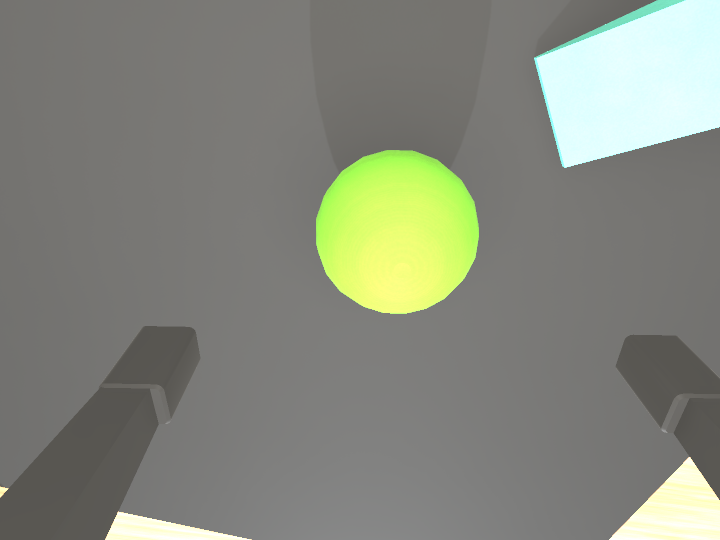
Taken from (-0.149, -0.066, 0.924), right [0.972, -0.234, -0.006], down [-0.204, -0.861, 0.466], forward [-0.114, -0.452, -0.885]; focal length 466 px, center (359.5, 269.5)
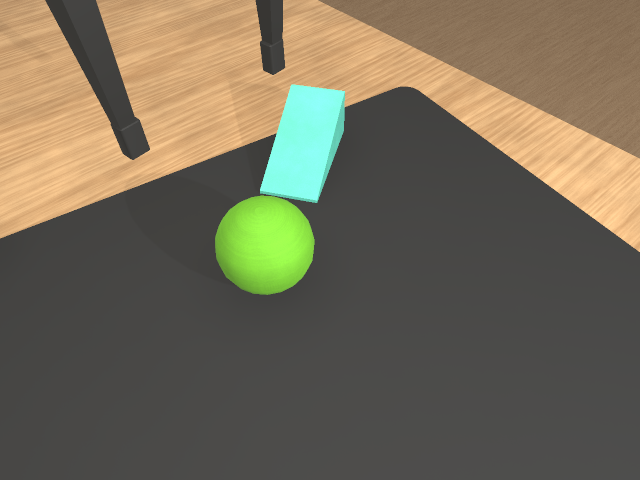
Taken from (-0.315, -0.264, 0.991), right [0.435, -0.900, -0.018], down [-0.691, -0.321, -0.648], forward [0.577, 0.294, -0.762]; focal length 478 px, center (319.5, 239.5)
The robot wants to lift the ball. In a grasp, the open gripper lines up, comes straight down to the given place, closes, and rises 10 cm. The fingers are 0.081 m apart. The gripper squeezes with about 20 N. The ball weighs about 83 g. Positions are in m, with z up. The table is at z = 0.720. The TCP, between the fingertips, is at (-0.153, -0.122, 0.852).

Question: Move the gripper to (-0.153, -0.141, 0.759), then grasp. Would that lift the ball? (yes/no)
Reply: yes

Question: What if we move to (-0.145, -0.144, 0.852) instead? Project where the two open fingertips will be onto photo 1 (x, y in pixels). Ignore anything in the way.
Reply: (272, 420) and (653, 427)

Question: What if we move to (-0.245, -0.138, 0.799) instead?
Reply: (7, 338) and (253, 342)
